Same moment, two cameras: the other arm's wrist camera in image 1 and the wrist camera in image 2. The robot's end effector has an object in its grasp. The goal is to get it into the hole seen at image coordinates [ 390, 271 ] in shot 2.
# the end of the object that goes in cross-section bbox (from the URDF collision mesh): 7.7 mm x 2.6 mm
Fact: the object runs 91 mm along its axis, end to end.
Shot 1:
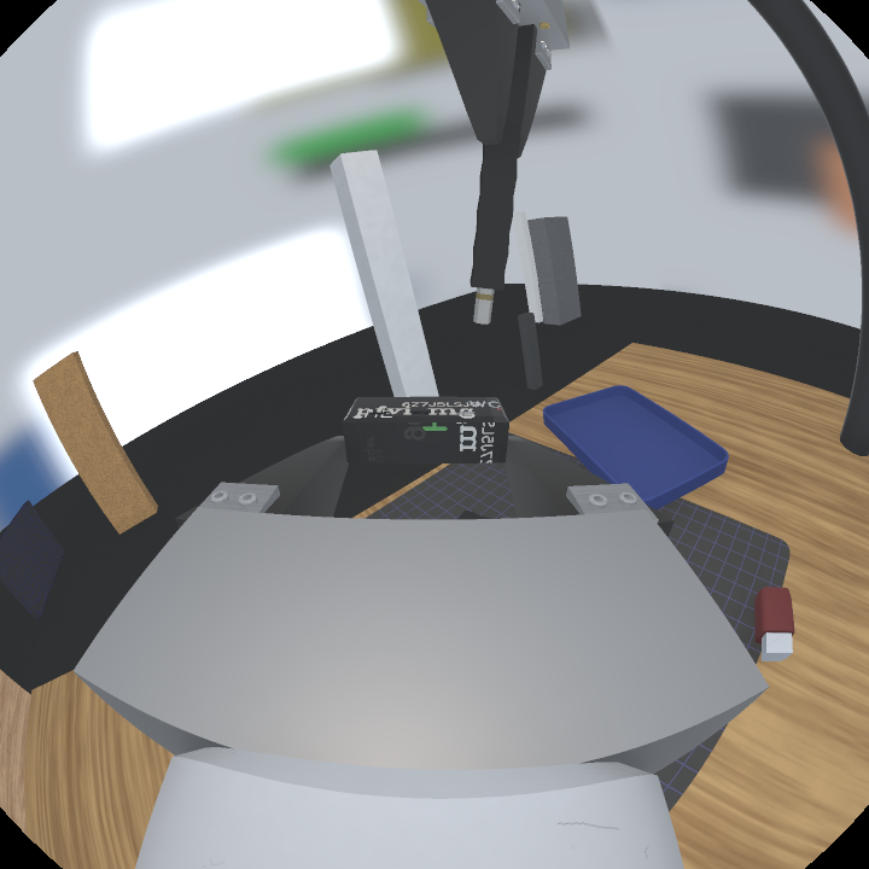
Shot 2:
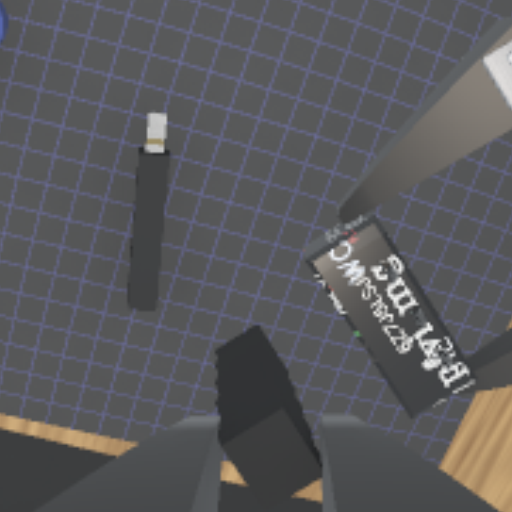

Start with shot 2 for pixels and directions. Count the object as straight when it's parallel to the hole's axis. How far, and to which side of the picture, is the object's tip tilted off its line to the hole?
6.0° to the left

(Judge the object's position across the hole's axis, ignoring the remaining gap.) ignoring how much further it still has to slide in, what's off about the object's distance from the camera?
it's too far

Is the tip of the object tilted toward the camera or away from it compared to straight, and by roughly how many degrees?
Away from the camera, 6.9°

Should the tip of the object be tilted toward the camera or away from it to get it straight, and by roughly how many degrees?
Toward the camera, 6.9°

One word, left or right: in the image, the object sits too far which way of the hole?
left
